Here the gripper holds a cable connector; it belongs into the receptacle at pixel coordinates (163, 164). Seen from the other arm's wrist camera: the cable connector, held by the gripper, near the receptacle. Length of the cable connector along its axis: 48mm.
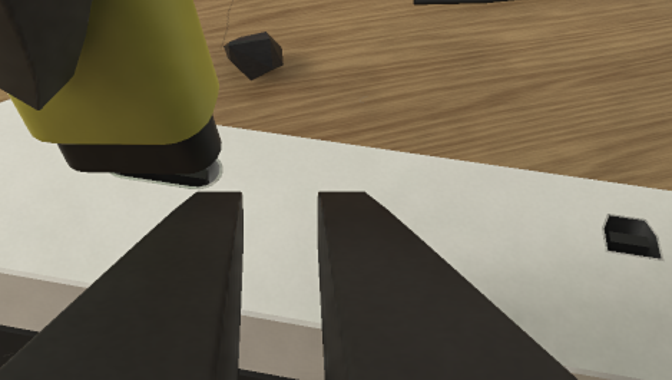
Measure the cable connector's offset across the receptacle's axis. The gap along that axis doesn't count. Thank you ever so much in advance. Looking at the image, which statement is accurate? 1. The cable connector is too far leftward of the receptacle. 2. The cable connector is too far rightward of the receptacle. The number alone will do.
1
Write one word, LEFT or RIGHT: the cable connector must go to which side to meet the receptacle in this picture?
RIGHT
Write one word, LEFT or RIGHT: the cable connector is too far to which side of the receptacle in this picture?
LEFT
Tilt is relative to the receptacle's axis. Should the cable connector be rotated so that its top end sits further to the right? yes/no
yes
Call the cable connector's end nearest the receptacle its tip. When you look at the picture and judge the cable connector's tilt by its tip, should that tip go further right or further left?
The tip should go further left.
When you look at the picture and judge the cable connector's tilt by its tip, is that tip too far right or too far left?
The tip is too far right.
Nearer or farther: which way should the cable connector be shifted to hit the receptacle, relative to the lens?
Farther
